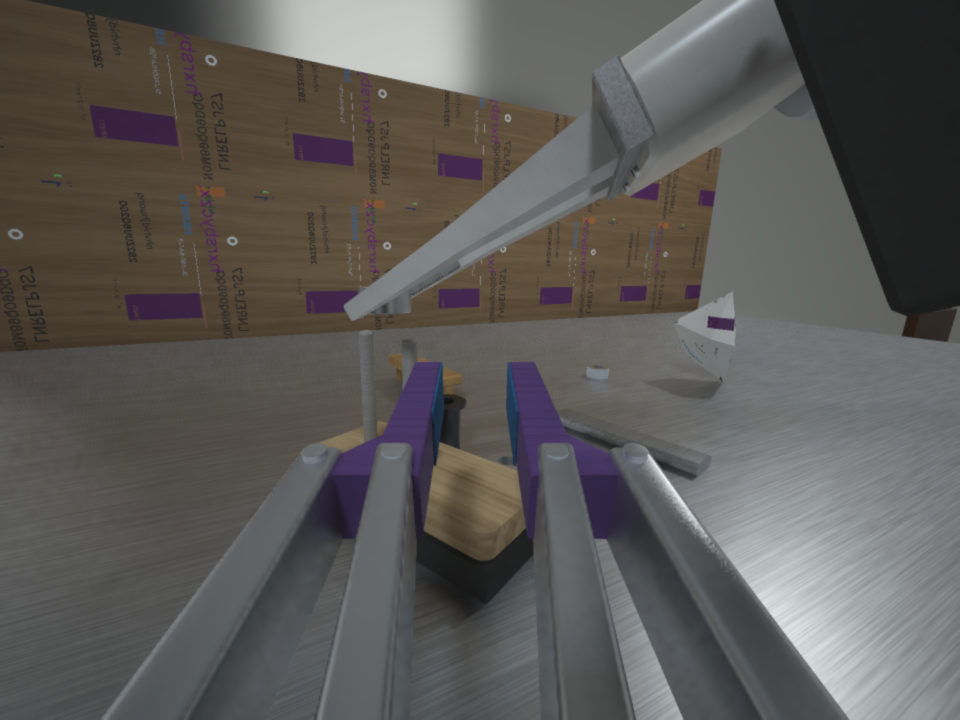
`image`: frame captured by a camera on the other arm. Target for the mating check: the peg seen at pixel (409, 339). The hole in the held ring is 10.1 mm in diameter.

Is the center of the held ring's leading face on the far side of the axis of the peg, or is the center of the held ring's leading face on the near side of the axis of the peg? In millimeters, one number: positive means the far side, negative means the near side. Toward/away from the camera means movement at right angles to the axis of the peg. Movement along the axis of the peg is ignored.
5.2
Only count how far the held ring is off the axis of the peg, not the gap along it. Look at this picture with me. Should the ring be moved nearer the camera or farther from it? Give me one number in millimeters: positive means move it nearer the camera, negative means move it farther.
+5.2 mm
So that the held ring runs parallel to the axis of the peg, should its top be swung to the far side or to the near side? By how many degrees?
near side, 3°
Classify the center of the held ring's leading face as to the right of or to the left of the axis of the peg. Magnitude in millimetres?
left, 9.3 mm
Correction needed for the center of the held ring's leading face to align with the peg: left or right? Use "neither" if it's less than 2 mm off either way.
right
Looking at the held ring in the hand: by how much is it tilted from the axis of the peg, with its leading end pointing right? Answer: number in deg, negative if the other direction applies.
1
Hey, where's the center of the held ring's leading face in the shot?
(385, 312)
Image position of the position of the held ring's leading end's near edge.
(385, 314)
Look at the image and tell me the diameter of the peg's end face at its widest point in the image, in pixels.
11 px
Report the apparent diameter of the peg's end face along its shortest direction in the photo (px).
2 px
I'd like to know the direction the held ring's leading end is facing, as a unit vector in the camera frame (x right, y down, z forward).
[0.01, 0.98, 0.20]
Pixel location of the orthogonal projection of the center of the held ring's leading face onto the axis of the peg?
(408, 313)
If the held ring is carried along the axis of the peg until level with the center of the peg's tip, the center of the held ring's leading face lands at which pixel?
(386, 337)
